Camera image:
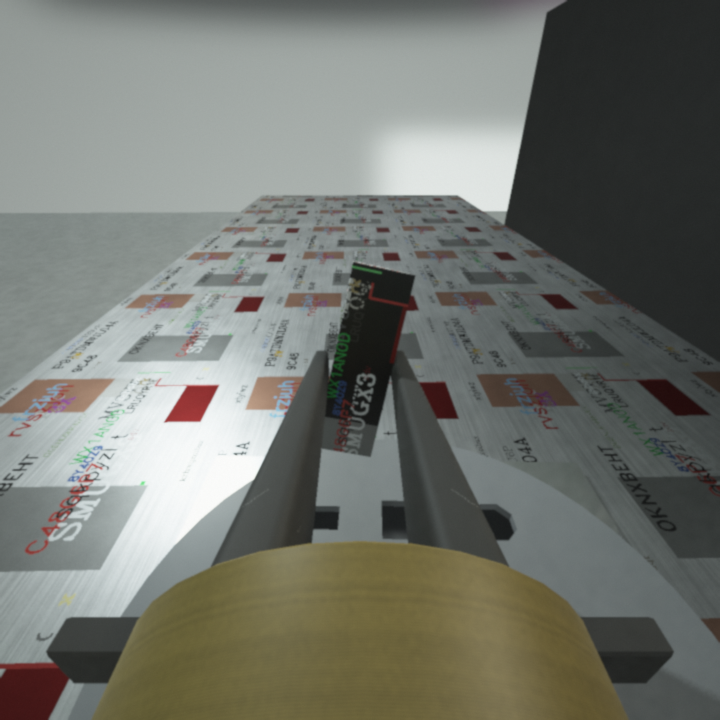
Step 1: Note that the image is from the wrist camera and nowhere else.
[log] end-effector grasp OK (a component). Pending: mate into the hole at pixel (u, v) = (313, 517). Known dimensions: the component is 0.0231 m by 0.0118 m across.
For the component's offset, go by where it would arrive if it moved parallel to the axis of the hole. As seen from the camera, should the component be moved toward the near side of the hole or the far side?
near
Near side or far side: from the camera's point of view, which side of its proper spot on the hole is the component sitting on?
Far side
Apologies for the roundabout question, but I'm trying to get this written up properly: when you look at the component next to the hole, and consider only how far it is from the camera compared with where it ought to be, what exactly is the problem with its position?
It's too far from the camera
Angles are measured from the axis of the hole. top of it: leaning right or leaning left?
right
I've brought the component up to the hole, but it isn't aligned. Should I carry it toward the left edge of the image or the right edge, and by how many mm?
The left edge, 15.6 mm
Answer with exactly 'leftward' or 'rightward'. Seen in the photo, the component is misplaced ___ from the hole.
rightward
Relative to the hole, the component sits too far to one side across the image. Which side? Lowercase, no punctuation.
right
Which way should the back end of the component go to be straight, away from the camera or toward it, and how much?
Toward the camera, 15 degrees.
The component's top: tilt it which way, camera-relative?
Toward the camera.
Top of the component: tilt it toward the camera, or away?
Toward
